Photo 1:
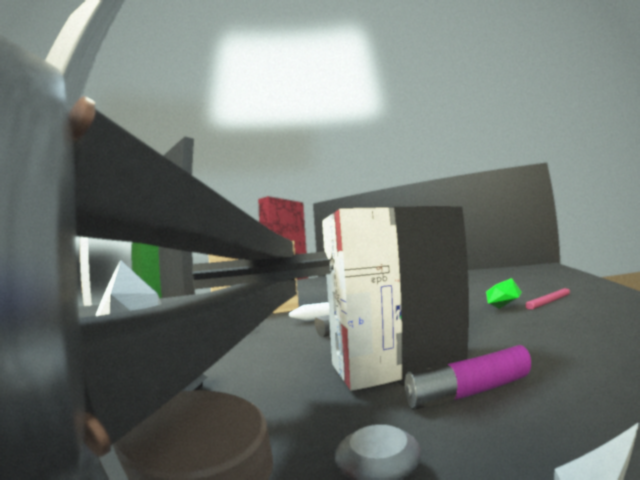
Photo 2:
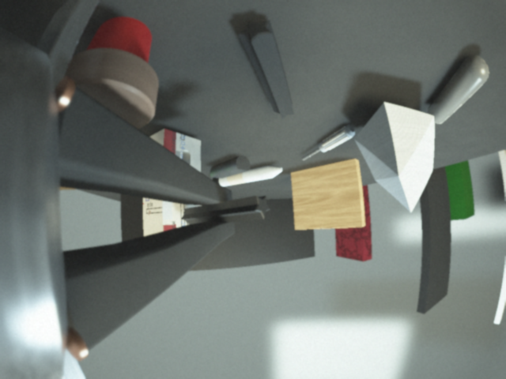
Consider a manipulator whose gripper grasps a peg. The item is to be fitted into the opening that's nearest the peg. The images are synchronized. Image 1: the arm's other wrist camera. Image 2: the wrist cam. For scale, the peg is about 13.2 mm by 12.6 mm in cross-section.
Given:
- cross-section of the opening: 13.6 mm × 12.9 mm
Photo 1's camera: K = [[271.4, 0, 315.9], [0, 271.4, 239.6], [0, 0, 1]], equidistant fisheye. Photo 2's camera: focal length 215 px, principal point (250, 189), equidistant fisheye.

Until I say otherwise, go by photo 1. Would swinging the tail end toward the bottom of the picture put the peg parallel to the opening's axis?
no
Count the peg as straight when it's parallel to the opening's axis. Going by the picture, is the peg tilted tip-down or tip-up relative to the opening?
tip-up
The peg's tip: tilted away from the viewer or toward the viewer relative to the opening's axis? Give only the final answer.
away
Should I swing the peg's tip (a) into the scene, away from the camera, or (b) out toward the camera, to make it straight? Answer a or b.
b
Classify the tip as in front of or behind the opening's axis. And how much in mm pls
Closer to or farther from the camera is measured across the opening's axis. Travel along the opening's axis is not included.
in front, 1 mm
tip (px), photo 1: (327, 263)
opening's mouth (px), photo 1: (332, 263)
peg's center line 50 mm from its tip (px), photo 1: (234, 274)
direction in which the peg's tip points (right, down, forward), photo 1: [0.94, -0.08, 0.32]
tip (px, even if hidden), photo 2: (188, 216)
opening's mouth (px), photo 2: (187, 216)
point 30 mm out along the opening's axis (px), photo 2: (216, 214)
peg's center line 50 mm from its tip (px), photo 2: (234, 209)
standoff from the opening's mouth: 3 mm
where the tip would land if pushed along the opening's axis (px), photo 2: (186, 216)
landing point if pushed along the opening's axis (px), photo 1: (332, 263)
